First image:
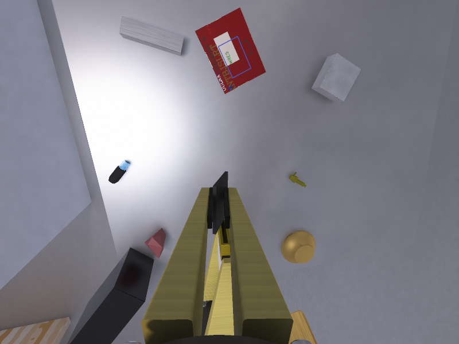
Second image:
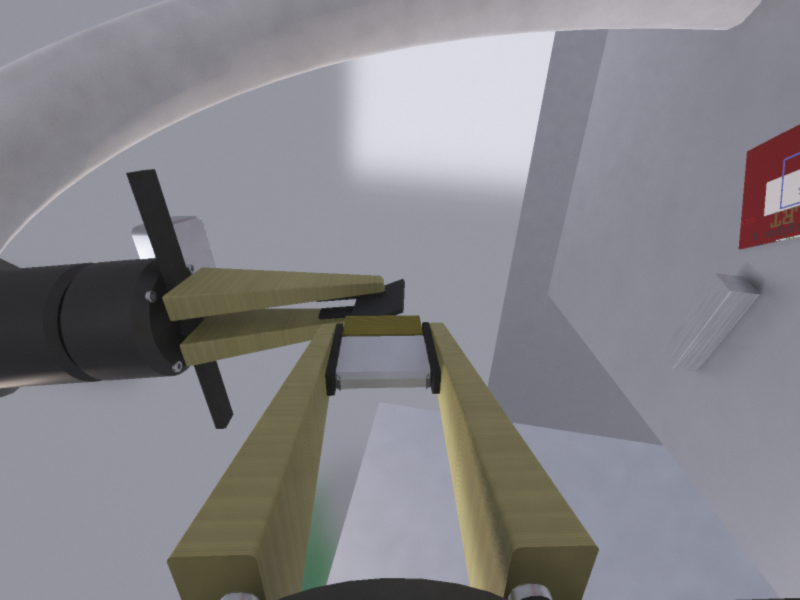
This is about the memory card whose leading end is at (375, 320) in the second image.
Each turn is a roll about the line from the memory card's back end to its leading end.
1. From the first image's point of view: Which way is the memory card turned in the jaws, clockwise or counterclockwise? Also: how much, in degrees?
clockwise, 18°
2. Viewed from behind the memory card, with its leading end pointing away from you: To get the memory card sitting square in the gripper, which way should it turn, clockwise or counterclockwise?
counterclockwise
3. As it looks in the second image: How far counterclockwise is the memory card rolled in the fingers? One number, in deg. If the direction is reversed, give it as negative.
+18
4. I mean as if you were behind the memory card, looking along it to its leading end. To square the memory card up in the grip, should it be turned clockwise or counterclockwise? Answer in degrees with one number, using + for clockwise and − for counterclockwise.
-18
